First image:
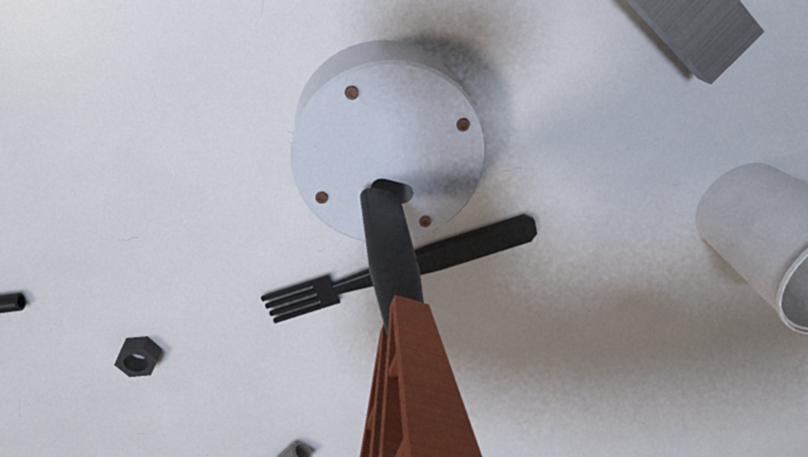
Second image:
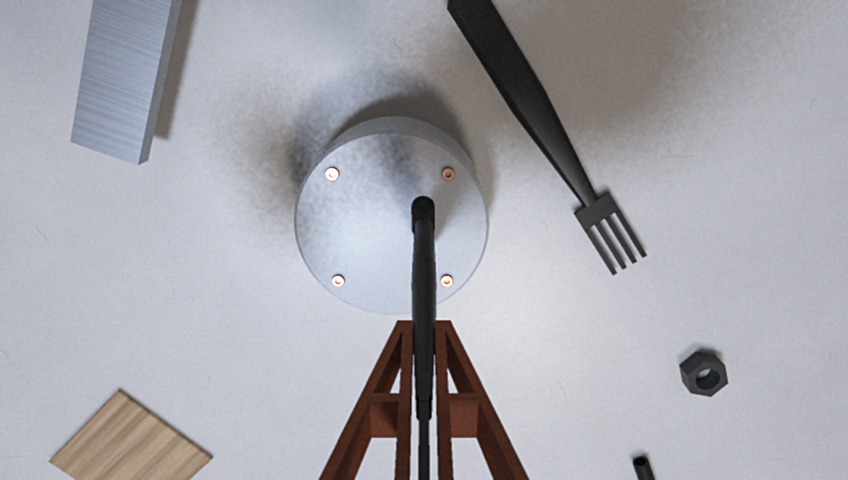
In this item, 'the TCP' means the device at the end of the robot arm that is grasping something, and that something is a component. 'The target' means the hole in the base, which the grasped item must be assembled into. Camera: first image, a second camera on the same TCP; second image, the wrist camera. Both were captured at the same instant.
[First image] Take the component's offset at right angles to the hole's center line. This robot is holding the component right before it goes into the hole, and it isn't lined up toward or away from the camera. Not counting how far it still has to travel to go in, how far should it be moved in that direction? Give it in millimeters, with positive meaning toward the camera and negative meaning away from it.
-2.5 mm
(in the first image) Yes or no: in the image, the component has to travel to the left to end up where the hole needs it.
No
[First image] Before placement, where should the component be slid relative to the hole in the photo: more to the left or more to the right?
It should be slid more to the right.
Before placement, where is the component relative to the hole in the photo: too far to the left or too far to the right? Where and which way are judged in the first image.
It's too far to the left.
